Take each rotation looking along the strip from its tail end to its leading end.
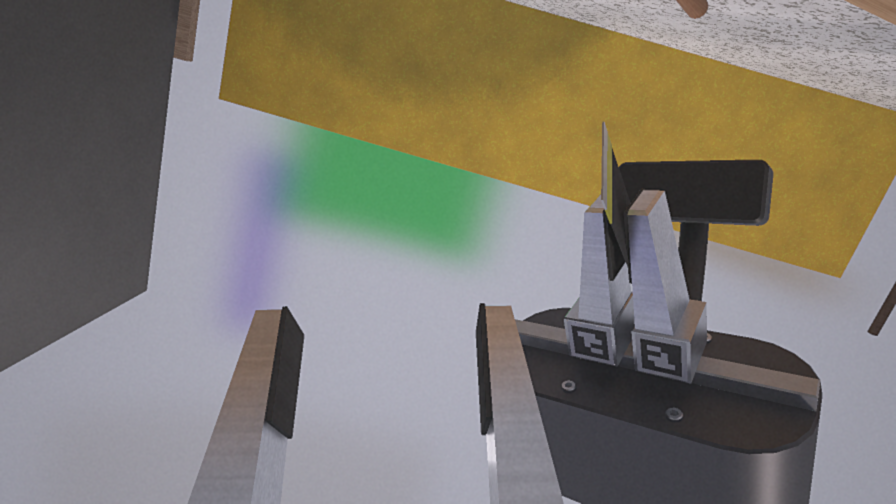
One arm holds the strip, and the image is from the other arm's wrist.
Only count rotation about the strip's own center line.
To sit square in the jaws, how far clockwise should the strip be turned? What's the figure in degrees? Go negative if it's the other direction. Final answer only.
-15
